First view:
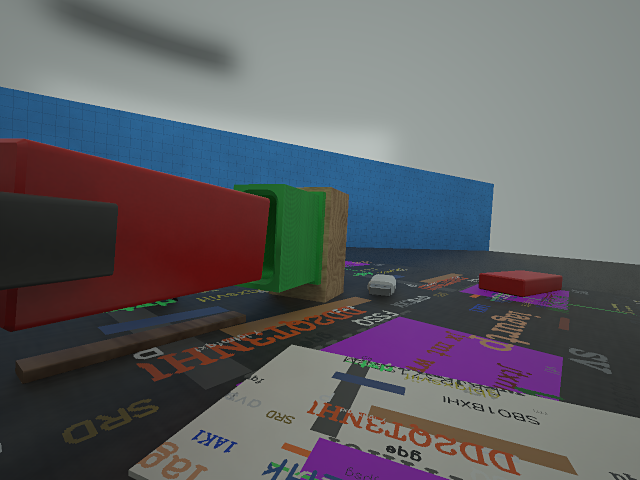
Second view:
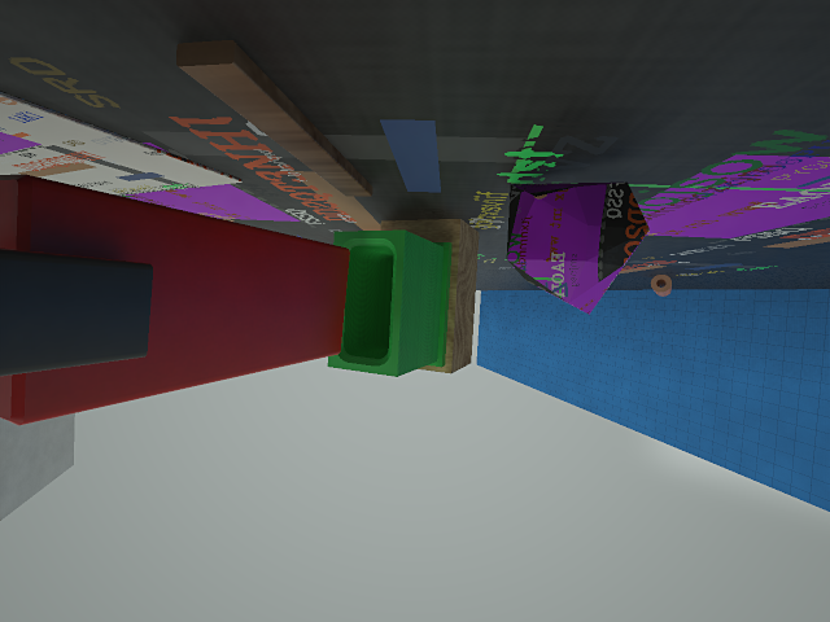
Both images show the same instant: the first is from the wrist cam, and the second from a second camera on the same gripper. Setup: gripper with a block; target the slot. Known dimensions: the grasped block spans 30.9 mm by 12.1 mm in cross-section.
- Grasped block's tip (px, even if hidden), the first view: x=253, y=237
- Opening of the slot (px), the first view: x=255, y=236
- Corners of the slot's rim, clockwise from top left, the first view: x=241, y=194, x=274, y=194, x=270, y=280, x=237, y=276
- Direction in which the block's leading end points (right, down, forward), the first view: [0.39, 0.00, 0.92]
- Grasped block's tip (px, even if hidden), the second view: x=329, y=299
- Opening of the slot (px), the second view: x=364, y=301
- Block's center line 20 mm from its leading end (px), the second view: x=280, y=299
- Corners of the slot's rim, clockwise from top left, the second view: x=344, y=244, x=391, y=244, x=385, y=361, x=339, y=355
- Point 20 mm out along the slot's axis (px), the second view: x=325, y=300
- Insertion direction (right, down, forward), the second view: [0.39, -0.01, 0.92]
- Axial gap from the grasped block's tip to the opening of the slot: 1.0 cm
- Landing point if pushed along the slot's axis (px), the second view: x=348, y=300
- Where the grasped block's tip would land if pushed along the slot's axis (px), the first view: x=267, y=237

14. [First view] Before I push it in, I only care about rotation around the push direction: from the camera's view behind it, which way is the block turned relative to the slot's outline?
Clockwise

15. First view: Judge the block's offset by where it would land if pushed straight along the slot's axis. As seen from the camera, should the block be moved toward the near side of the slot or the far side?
far
